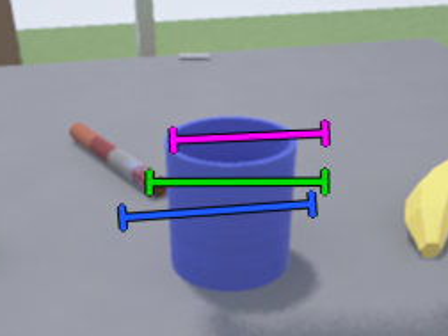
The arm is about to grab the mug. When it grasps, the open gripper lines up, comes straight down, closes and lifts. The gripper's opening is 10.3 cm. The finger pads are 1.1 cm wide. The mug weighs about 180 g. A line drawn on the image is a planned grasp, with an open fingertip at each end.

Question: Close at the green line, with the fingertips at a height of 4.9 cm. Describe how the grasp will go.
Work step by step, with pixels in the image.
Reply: Open fingertips: (149, 182) and (324, 181)
Way in: clear.
The fingers overlap it by 2.9 cm from their tips.
Width at the pads: 7.2 cm
Once gripped, the pads press on it head-on.
Weight: about 180 g
Center of mass: (233, 206), 0.2 cm horizontally from the middle of where it's gripped
The pads can hold that.
Answer: It's held firmly, and lifts cleanly.
